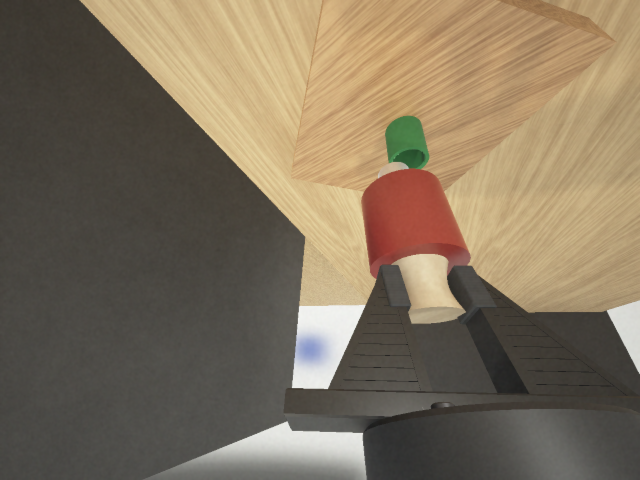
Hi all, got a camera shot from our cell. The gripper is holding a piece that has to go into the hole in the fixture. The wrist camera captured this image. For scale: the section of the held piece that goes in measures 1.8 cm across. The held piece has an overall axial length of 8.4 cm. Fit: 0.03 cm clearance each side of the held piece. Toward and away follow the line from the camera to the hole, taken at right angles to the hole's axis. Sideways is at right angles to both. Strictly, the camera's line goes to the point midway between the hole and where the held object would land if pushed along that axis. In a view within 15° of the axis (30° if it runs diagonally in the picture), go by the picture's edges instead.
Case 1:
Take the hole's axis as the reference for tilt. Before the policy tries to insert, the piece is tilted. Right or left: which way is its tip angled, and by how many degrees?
Left, 5 degrees

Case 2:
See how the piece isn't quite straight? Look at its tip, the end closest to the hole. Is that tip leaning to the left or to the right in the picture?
Left

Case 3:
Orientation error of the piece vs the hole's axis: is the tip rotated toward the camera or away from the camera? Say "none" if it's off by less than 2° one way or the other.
Away

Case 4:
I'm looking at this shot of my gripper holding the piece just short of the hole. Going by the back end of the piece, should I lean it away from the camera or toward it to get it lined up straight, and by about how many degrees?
Away from the camera, 5°

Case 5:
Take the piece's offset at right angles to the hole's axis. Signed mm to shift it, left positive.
-9.8 mm

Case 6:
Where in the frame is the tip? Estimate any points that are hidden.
[392, 173]

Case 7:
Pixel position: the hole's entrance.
[408, 161]

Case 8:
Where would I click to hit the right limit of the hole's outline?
[424, 157]

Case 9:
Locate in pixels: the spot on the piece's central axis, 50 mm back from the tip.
[411, 243]

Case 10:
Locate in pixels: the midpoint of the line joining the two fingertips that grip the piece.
[421, 274]

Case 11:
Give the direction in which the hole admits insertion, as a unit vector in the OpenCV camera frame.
[0.06, -0.88, 0.48]

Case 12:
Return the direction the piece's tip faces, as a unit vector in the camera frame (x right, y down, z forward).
[0.02, -0.82, 0.57]

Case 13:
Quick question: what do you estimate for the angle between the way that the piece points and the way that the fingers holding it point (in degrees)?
13°

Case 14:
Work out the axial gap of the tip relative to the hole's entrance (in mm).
10.1 mm

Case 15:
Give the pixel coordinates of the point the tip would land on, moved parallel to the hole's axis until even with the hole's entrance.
[391, 160]

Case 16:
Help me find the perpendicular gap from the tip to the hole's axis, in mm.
10.6 mm
